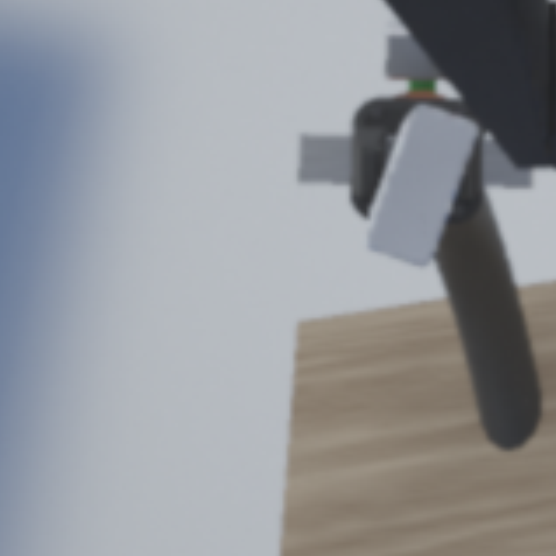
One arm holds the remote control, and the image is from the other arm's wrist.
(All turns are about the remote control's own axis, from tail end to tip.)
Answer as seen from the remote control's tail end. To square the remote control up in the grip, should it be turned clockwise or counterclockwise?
clockwise
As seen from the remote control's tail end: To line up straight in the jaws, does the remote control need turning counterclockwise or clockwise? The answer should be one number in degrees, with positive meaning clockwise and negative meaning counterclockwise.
18.3
